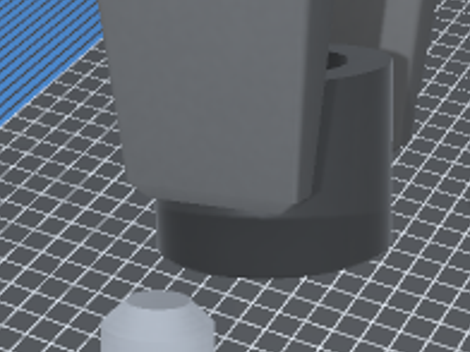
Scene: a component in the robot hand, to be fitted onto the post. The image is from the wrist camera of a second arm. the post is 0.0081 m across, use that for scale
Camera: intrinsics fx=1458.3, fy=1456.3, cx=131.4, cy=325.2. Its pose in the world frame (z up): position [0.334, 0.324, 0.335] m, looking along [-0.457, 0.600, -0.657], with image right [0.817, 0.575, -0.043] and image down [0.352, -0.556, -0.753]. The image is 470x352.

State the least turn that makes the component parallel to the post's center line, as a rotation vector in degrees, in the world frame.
[-2, 2, -1]
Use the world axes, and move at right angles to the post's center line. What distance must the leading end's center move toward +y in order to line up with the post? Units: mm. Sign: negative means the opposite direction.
-11
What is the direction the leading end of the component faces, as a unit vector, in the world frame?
[0.23, -0.29, -0.93]
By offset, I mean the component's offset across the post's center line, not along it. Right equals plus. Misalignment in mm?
8 mm
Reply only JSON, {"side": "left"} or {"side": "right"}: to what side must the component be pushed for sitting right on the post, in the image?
{"side": "left"}
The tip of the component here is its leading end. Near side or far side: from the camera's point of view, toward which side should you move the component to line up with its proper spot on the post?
Near side
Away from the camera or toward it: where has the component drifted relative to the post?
Away from it
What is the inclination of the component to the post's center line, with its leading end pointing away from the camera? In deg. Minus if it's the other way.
1
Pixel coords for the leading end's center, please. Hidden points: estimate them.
x=273, y=244
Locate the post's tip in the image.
x=158, y=299
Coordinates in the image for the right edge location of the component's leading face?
x=391, y=239
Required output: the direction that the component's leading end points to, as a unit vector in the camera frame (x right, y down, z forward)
[0.06, 0.94, 0.33]
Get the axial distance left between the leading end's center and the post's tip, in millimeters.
2 mm
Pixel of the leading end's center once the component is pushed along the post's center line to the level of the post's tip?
x=273, y=268
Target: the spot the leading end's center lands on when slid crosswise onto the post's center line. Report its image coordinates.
x=158, y=274
